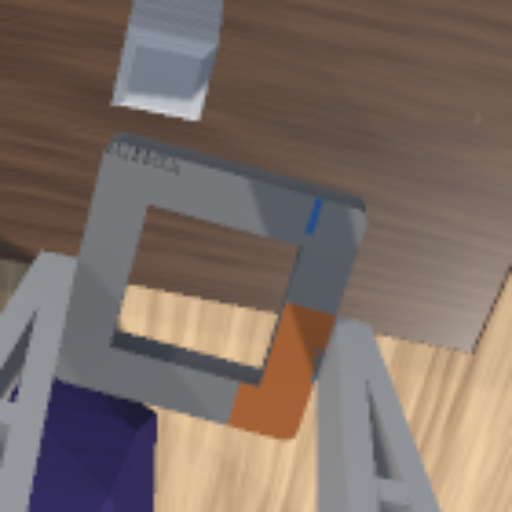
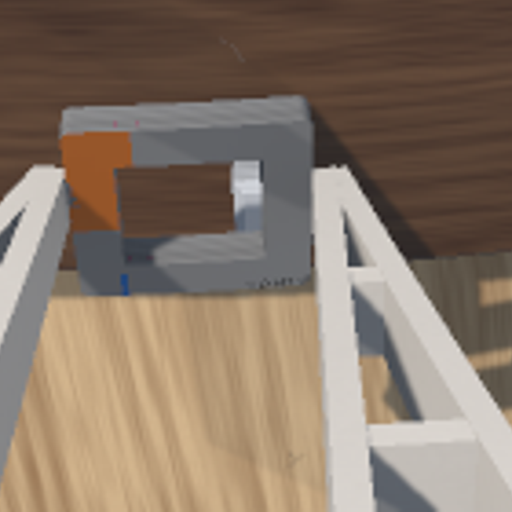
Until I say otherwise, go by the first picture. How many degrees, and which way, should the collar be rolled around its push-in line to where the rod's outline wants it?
2° counterclockwise.
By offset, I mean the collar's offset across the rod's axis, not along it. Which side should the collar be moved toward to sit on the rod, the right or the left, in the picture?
left
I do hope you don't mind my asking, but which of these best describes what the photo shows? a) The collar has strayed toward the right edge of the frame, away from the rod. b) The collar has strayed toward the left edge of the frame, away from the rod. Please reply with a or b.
a
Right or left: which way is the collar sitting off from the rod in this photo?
right
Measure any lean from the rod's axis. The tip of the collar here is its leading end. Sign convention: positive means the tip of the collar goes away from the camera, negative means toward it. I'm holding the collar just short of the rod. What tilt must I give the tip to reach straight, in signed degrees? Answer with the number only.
-16
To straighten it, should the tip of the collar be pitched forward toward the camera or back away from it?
The tip should be pitched forward toward the camera.
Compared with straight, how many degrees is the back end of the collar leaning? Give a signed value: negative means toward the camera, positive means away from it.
-16°
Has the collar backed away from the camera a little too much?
Yes
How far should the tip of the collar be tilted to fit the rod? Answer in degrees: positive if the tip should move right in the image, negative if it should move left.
-3°
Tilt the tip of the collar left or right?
Left
